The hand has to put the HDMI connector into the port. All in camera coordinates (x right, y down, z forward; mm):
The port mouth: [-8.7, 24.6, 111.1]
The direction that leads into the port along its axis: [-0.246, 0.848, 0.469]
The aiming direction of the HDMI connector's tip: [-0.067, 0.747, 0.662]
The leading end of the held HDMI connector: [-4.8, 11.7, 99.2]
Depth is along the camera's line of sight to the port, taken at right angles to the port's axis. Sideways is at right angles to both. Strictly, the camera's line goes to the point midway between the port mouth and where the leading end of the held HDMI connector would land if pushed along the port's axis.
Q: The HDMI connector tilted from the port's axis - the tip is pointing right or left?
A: Right

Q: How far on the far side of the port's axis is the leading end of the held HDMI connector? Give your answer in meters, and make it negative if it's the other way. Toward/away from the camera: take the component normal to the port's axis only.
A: -0.0041

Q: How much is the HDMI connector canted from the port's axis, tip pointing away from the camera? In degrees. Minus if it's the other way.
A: 14
